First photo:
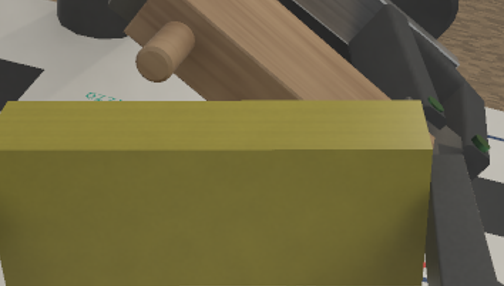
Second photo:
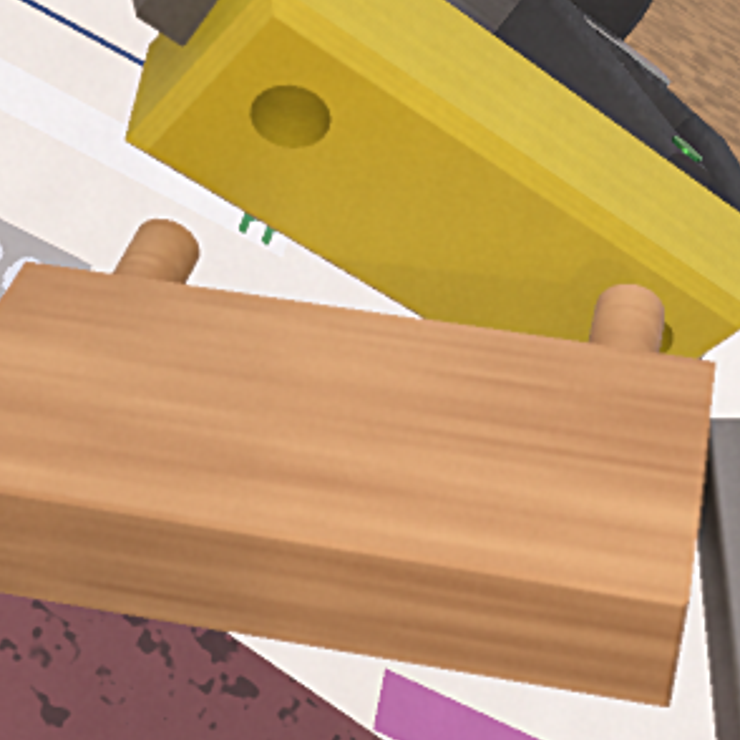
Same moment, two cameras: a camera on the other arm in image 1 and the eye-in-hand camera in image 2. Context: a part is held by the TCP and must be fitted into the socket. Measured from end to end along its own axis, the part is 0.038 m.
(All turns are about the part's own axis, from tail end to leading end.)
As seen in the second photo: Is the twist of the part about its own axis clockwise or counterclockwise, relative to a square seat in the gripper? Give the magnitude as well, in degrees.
2° clockwise

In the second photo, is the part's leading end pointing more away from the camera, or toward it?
away

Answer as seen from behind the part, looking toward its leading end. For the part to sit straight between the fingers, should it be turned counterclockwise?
yes

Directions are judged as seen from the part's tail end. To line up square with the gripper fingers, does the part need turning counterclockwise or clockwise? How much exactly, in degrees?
2° counterclockwise

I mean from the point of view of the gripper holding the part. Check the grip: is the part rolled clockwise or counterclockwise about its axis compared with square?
clockwise

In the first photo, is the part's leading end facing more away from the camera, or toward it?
toward
